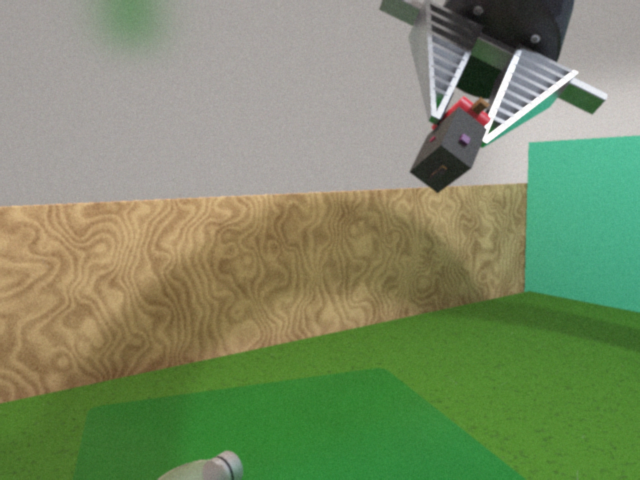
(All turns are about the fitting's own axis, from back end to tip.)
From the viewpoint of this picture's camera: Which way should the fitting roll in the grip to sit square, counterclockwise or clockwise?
Counterclockwise
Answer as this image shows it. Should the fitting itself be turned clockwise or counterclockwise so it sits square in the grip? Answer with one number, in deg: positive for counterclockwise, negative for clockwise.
13.4
